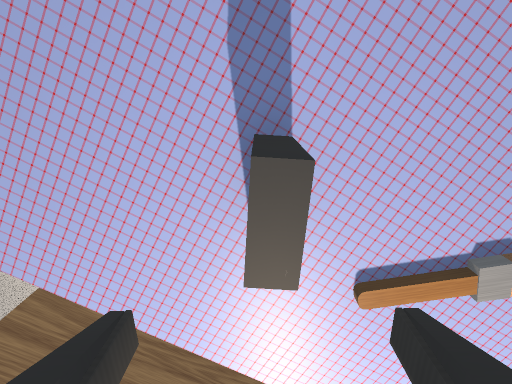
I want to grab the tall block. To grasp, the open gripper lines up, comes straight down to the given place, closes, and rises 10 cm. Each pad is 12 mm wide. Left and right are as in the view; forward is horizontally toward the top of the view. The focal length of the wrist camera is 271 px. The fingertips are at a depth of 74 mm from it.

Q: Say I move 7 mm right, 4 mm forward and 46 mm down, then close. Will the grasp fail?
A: Yes.

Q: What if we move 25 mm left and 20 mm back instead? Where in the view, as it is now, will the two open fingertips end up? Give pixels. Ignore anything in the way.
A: (62, 377) and (296, 376)

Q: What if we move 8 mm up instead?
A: (123, 350) and (405, 348)

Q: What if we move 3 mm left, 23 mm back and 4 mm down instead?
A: (143, 373) and (364, 372)
